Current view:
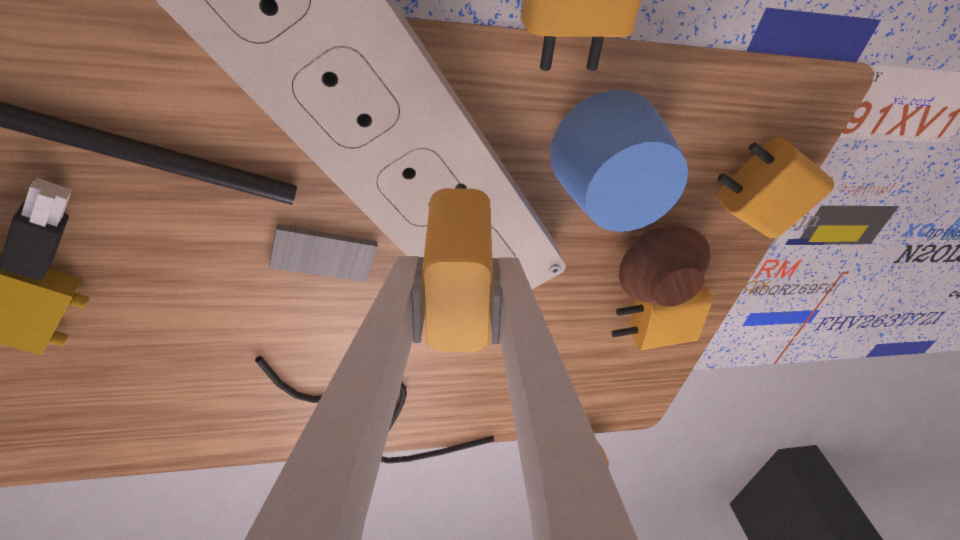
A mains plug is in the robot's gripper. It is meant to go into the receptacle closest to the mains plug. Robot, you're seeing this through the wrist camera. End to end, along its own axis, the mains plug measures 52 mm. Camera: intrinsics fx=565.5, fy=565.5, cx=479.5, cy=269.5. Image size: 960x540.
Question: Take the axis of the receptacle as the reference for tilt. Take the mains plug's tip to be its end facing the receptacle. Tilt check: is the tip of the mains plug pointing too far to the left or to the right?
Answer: right

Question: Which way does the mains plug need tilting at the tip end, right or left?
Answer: Left

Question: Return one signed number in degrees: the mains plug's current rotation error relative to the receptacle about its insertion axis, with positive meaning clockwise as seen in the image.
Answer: 32

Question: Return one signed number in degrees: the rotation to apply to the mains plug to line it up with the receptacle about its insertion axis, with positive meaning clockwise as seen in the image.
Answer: -32

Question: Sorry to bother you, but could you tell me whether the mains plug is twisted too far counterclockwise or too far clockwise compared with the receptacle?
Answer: Clockwise

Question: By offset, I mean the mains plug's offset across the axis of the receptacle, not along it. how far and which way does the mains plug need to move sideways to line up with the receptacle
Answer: 12.7 mm left

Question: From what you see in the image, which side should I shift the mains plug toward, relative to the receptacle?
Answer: The left

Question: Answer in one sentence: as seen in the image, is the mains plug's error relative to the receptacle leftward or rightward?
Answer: Its error is rightward.

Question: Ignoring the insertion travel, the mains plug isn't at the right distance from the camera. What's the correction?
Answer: Move it farther from the camera.

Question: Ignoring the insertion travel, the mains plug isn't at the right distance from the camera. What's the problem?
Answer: It's too close to the camera.

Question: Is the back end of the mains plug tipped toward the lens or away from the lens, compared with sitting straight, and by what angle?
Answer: Toward the lens, 2°

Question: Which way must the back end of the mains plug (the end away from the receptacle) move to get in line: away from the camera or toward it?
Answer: Away from the camera
